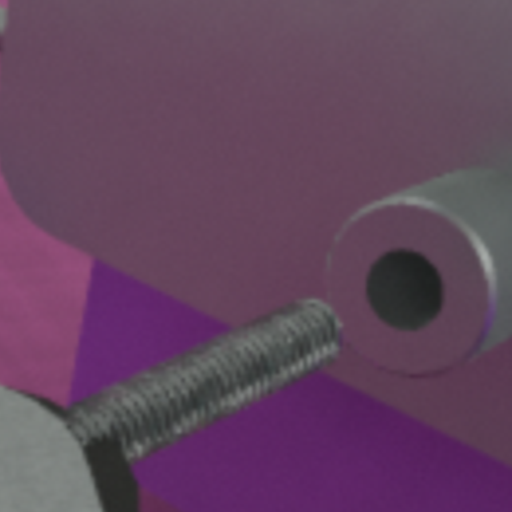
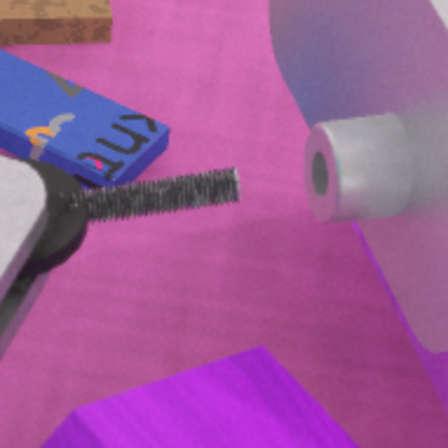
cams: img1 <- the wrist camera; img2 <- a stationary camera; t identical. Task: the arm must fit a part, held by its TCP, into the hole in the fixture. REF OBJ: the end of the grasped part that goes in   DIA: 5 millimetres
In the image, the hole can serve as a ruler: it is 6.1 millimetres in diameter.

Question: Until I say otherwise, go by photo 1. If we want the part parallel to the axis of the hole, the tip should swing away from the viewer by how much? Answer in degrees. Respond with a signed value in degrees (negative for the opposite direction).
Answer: 8
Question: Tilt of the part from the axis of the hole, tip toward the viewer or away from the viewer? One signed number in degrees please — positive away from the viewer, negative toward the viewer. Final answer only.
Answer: -8
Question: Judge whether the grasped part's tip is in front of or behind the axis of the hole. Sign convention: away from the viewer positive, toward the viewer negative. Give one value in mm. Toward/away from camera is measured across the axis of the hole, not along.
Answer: -0.5
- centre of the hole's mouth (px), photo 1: (404, 290)
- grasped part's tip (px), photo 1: (315, 331)
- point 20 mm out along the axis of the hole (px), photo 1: (239, 369)
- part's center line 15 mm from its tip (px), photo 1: (153, 409)
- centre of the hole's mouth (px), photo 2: (319, 174)
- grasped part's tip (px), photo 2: (236, 184)
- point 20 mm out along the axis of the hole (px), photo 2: (179, 193)
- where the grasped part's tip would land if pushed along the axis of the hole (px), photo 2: (321, 173)
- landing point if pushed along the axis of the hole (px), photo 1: (408, 286)
